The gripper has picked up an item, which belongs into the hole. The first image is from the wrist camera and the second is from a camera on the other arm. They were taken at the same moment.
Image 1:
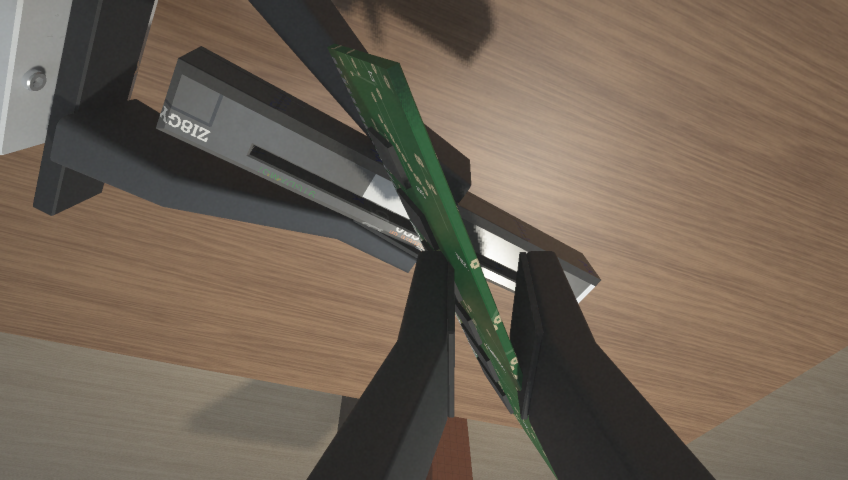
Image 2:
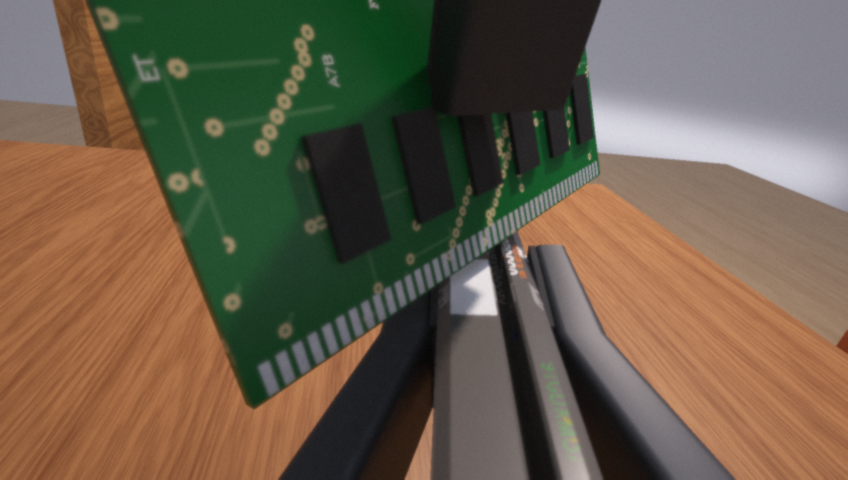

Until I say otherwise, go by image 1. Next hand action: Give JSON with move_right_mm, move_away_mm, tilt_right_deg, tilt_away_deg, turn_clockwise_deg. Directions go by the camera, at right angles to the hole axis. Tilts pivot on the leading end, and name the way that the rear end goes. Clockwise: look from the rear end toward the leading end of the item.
{"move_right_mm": 3.4, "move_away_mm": 3.0, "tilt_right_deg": -15, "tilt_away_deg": 3, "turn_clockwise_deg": -37}
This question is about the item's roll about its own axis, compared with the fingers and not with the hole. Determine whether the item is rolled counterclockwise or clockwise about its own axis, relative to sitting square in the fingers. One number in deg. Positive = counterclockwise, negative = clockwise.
21
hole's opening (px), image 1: [435, 238]
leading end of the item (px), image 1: [422, 238]
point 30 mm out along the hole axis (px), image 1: [453, 318]
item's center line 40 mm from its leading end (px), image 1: [499, 336]
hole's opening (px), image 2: [494, 246]
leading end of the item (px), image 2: [498, 241]
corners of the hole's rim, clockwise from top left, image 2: [474, 173], [483, 173], [557, 474], [528, 473]
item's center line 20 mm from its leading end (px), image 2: [477, 128]
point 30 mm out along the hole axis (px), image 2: [504, 78]
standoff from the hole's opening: 3 mm
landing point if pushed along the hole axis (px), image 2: [497, 257]
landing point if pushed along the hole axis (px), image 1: [421, 231]
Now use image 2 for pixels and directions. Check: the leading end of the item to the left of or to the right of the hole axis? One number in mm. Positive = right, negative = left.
1
